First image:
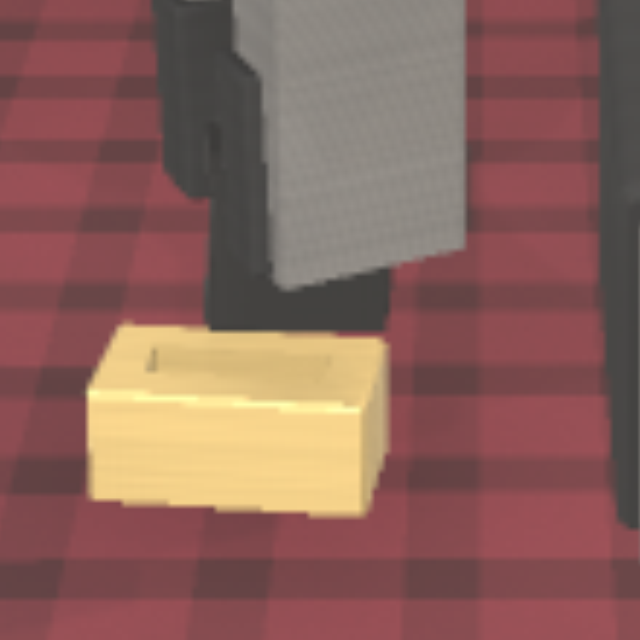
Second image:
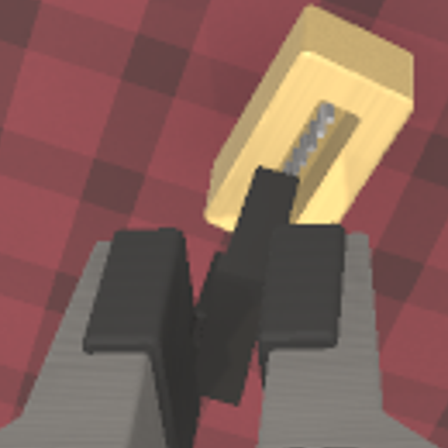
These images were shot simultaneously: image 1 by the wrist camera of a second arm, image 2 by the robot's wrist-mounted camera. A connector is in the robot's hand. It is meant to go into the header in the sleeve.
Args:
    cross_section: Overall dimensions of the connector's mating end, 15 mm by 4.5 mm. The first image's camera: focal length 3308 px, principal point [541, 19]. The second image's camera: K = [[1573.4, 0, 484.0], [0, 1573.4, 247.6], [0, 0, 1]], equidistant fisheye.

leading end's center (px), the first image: [294, 318]
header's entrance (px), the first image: [238, 364]
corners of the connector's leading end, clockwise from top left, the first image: [202, 301], [382, 304], [387, 334], [205, 332]
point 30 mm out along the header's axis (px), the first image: [227, 33]
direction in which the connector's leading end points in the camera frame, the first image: [-0.11, 0.88, 0.47]
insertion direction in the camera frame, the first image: [-0.01, 0.93, 0.37]
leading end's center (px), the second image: [265, 225]
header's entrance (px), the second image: [306, 164]
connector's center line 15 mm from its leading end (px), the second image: [232, 324]
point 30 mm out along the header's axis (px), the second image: [290, 353]
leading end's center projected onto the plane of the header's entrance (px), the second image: [268, 195]
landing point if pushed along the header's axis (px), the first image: [296, 377]
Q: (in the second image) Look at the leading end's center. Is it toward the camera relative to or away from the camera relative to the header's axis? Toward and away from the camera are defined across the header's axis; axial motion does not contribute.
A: away
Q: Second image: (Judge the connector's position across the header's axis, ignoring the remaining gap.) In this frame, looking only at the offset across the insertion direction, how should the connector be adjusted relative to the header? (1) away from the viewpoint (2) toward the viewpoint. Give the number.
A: 2
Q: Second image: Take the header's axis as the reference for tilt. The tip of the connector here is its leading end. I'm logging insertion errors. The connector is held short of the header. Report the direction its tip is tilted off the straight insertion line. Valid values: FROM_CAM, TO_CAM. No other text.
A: TO_CAM
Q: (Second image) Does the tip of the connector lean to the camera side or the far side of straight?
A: It leans to the camera side, by 4°.
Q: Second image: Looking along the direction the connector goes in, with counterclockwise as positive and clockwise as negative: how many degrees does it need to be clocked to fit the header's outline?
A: -15°
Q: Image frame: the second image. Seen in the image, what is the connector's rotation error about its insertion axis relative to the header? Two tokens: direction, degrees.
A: anticlockwise 15
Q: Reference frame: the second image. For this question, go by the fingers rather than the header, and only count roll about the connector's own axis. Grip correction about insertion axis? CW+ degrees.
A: -17°
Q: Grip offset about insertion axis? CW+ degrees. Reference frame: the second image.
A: +17°
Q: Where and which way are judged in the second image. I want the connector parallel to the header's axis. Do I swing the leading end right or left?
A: left
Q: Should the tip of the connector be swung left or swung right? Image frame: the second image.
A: It should be swung left.
